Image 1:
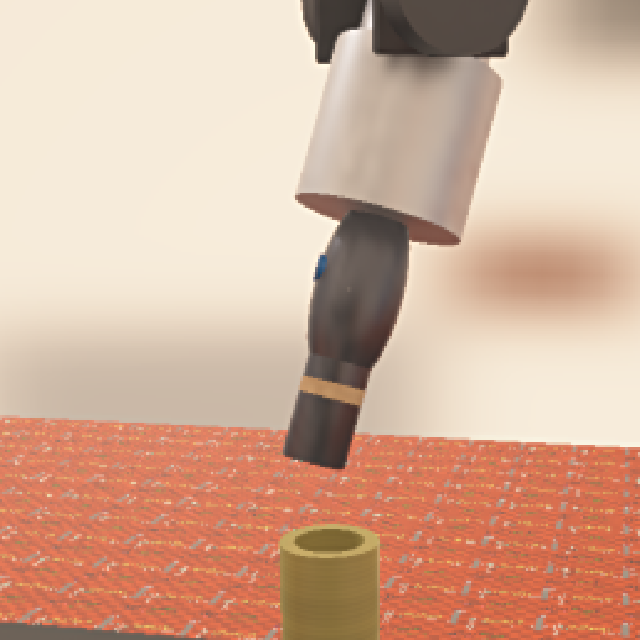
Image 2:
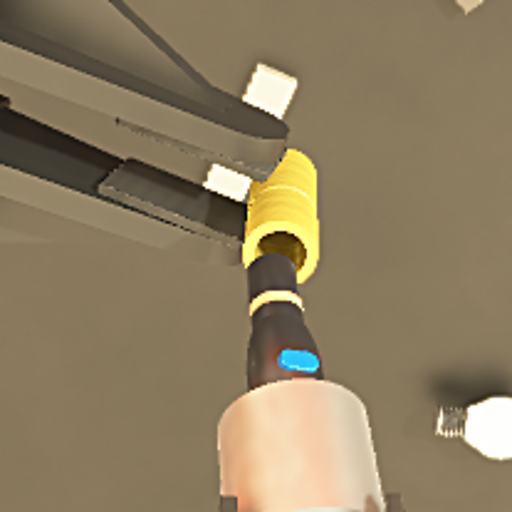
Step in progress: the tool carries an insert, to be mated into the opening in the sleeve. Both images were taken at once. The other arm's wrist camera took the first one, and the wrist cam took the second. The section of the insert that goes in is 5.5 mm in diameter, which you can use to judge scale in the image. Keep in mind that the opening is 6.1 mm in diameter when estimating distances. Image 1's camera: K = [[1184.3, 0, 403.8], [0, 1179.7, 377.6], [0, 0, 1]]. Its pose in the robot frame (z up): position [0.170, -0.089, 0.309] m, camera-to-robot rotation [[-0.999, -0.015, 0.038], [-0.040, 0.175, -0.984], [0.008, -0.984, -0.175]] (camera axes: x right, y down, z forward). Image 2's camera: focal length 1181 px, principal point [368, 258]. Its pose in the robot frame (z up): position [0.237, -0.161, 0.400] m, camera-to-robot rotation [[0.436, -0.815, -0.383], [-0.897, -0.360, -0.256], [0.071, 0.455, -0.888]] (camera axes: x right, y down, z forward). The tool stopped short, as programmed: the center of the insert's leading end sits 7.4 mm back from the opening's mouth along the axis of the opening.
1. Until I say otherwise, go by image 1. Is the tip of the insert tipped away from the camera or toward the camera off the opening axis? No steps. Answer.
toward
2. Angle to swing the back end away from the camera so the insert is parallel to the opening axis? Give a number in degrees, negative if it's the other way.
-13
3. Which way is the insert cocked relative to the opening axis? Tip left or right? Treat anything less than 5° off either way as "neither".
left
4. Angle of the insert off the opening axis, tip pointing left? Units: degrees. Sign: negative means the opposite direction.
+16
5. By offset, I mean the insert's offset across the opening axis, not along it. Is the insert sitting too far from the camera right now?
No
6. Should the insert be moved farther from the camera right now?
Yes
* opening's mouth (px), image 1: [329, 540]
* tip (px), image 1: [312, 462]
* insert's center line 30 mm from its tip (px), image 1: [403, 123]
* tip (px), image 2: [270, 270]
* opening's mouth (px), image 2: [280, 254]
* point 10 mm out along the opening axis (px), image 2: [278, 295]
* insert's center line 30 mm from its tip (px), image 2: [303, 502]
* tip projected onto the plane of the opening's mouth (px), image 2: [272, 241]
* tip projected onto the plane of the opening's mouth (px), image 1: [313, 546]
